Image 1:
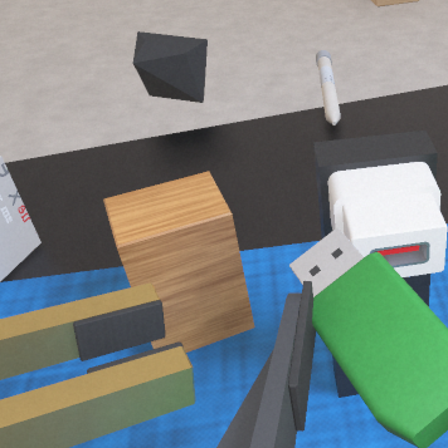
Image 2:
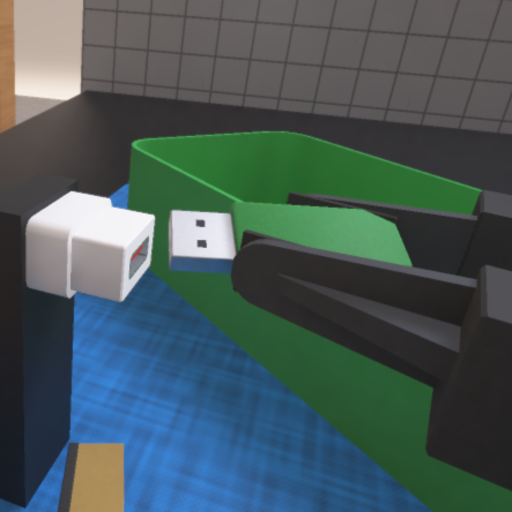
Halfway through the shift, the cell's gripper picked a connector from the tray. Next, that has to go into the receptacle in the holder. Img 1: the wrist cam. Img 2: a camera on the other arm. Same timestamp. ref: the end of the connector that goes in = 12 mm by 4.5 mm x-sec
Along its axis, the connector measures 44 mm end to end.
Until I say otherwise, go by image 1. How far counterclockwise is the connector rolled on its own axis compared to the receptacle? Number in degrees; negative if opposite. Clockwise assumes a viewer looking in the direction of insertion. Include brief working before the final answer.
Across its tip, its midline runs from (293, 270) to (342, 232)
Matched to the receptacle, that would run from (289, 262) to (345, 241)
So it's rolled about 24° counterclockwise
Answer: 24
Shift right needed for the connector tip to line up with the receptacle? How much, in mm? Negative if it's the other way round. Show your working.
Tip at (317, 251), receptacle at (399, 256)
Gap along the axis ≈ 11.7 mm
Pushed straight in, it lands at (311, 215)
Its miss has a component of 74.9 px left
Scale that way ≈ 4.54 px/mm
Offset = 74.9 / 4.54 = 16.5 mm
Answer: 16.5
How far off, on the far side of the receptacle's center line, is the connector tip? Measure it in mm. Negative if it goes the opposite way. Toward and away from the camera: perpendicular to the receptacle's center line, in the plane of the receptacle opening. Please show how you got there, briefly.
Image 1: tip at (317, 251), receptacle at (399, 256)
Image 2: tip at (170, 239), receptacle at (139, 256)
Let g be the gap along the axis, d the offset away from image 1's camera, and s the offset to the right in image 1
s ≈ -16.5 mm
In image 1 it looks -6.0 mm out along the axis: 0.69 g + 0.72 d + 0.06 s = -6.0
In image 2 it looks 5.1 mm out along the axis: 0.97 g + 0.16 d + 0.21 s = 5.1
Solving: g = 11.9 mm, d = -18.3 mm
Answer: -18.3
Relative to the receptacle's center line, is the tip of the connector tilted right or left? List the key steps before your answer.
Tip at (317, 251)
30 mm back along its center line: (398, 354)
If it were straight, that would be at (340, 373)
The difference has a component of 60.5 px right
At about 6.22 px/mm, that's 60.5 / 6.22 = 9.7 mm
Its tail end leans asin(9.7 / 30) = 19° that way, so its tip points left
Answer: left
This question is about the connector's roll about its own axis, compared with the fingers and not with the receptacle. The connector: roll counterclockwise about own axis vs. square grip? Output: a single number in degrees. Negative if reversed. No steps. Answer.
24
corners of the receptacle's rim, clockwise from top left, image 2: (148, 237), (146, 256), (129, 277), (131, 257)
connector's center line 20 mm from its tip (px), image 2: (273, 245)
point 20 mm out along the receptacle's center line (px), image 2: (220, 275)
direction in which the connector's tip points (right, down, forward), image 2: [-1.00, -0.06, -0.01]
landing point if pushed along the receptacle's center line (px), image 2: (113, 227)
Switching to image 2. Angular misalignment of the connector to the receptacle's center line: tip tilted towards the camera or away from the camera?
towards
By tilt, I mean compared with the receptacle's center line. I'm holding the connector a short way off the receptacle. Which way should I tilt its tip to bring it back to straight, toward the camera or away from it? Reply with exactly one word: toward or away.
away
